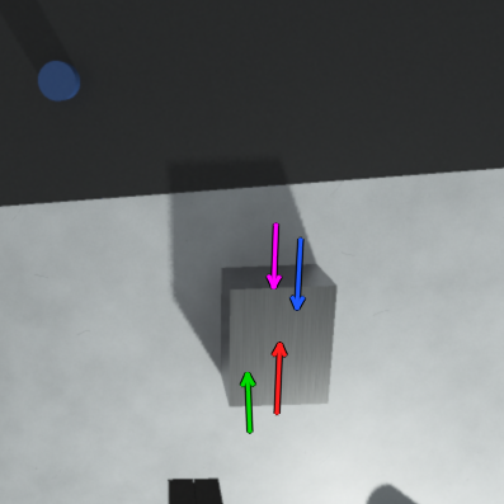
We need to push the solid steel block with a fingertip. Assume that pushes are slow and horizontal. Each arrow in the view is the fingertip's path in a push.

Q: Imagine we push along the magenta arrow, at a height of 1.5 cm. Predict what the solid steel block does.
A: It slides along with almost no turn.

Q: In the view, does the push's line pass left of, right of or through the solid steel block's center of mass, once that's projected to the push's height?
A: Through it

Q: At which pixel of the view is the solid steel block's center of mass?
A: (273, 334)
